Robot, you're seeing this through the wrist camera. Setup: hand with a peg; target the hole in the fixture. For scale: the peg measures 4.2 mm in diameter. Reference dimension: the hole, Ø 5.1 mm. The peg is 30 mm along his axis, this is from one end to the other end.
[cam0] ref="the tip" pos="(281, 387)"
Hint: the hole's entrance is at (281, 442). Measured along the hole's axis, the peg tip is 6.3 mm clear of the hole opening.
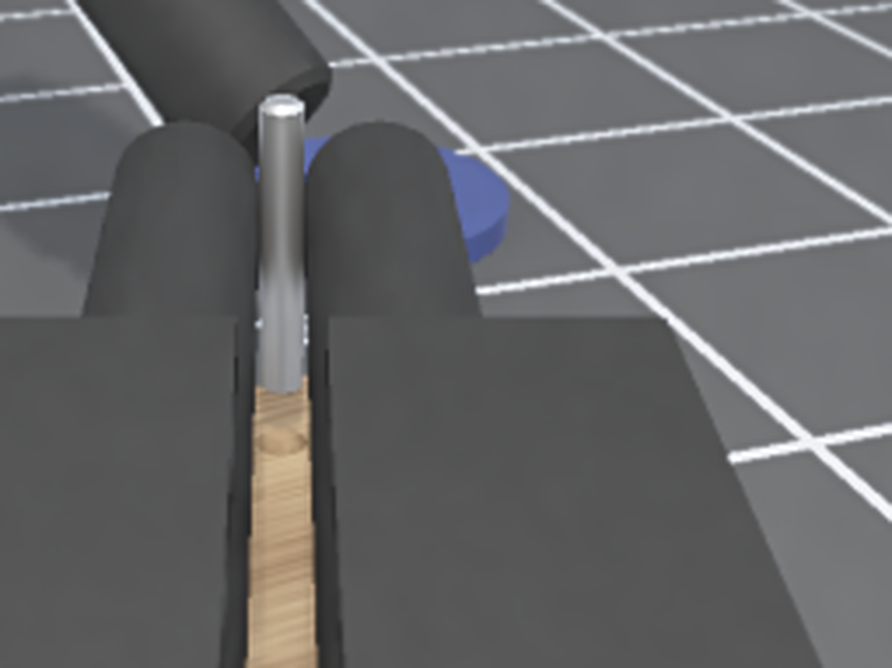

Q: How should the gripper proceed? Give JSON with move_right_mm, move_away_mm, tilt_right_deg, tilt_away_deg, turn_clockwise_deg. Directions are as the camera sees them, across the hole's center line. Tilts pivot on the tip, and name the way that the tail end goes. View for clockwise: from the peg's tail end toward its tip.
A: {"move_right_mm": 0.0, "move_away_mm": 0.0, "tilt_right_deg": 0, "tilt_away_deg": 0, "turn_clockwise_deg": 0}
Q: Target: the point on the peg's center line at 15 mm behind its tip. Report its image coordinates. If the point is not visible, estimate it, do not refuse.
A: (281, 248)
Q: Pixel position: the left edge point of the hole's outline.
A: (256, 442)
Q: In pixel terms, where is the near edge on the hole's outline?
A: (281, 455)
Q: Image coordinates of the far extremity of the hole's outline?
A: (281, 428)
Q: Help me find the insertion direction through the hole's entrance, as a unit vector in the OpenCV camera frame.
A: [0.00, 0.90, 0.43]
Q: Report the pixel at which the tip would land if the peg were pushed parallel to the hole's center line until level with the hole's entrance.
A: (281, 442)
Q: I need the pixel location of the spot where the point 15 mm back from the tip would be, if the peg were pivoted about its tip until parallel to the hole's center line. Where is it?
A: (282, 248)
